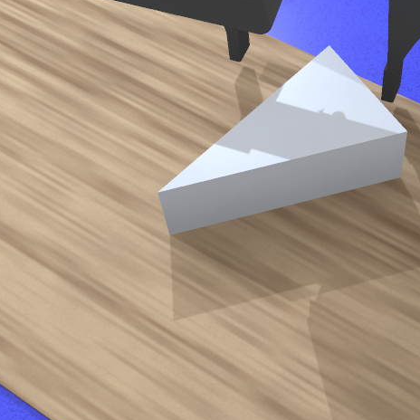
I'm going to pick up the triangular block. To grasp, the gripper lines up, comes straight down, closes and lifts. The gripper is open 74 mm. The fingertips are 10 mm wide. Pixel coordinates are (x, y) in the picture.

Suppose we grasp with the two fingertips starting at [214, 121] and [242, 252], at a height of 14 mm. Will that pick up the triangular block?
Yes.
